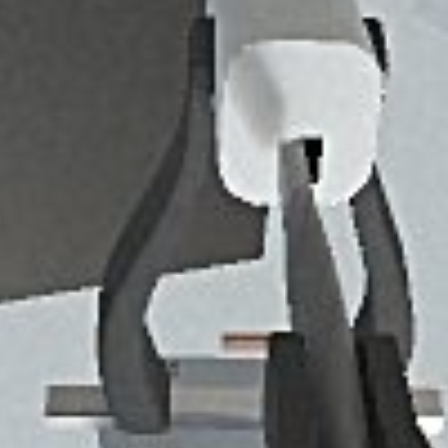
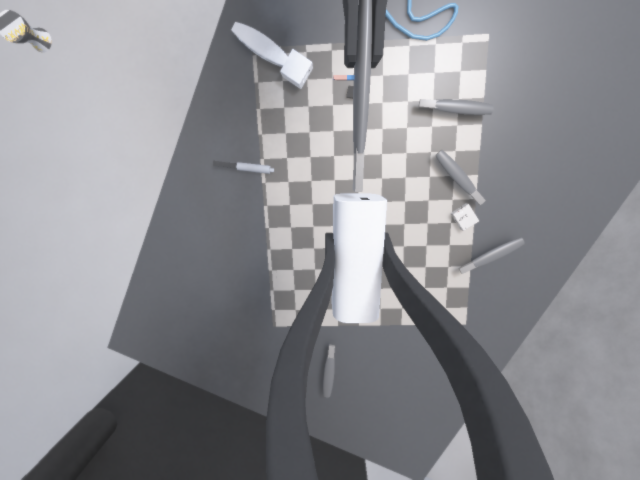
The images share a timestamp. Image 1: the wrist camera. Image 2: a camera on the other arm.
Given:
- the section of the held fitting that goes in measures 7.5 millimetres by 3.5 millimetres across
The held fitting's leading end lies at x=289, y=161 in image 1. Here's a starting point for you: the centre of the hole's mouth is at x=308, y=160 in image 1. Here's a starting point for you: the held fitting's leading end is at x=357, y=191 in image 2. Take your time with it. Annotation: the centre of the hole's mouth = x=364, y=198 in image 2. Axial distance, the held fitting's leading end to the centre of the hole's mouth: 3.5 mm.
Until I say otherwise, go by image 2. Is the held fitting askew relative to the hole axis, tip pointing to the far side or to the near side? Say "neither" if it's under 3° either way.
neither

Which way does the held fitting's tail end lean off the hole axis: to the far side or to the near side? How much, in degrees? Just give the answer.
0°

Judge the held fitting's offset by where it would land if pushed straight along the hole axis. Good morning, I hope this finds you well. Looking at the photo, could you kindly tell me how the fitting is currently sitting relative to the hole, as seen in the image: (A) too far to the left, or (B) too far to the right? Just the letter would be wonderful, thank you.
A

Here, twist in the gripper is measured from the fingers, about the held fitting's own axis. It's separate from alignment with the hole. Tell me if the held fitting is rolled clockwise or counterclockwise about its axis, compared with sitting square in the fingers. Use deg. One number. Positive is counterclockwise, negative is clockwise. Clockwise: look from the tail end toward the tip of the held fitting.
2

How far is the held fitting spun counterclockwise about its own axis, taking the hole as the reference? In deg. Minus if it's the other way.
2

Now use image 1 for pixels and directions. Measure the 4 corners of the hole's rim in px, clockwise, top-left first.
x=298, y=136, x=323, y=137, x=318, y=182, x=294, y=182

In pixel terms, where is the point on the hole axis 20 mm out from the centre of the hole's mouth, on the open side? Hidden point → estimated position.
x=322, y=224

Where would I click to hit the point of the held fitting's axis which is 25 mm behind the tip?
x=304, y=246

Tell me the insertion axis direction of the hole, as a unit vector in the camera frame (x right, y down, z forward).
[0.00, -0.59, 0.80]

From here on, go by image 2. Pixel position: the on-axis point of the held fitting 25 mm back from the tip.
x=359, y=134

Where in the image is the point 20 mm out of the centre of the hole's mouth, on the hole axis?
x=366, y=154

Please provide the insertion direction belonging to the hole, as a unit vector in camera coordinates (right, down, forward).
[0.00, 0.96, 0.27]

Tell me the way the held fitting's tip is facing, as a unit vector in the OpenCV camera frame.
[0.00, 0.96, 0.27]

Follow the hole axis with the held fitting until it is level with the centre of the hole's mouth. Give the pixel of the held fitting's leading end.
x=357, y=198

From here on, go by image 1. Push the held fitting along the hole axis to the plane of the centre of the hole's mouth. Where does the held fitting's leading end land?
x=287, y=151
